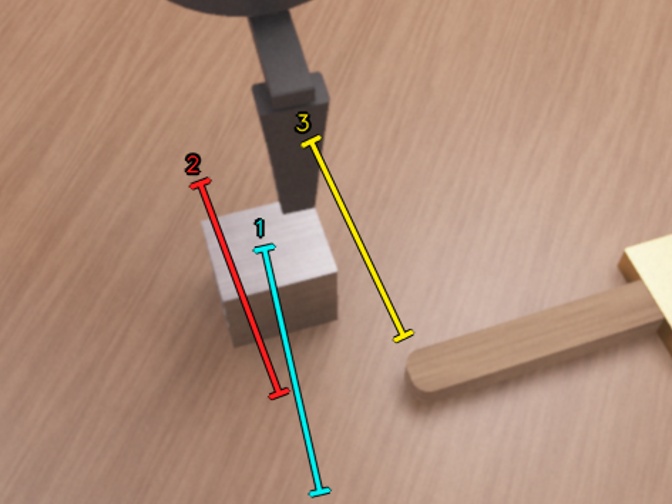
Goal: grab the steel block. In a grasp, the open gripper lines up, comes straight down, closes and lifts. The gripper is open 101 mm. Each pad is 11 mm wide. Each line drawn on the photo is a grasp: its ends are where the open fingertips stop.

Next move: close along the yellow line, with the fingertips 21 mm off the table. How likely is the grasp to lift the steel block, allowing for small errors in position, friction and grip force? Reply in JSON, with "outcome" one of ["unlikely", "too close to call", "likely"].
{"outcome": "unlikely"}
